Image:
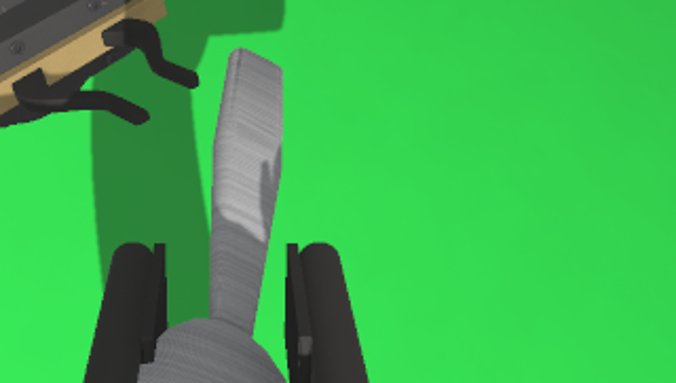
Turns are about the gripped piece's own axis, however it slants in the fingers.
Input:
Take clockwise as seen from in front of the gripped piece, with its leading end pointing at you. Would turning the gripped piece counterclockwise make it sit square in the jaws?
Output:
no
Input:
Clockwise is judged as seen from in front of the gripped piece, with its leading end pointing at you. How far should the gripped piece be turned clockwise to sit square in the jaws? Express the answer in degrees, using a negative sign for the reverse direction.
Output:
28
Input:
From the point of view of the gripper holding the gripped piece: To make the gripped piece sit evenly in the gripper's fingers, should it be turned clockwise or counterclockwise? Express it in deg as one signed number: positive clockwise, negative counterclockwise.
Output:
-28
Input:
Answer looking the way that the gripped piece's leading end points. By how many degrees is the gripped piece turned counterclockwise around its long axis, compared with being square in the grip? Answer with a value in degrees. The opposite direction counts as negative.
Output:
-28
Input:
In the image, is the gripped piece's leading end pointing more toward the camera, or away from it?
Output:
away
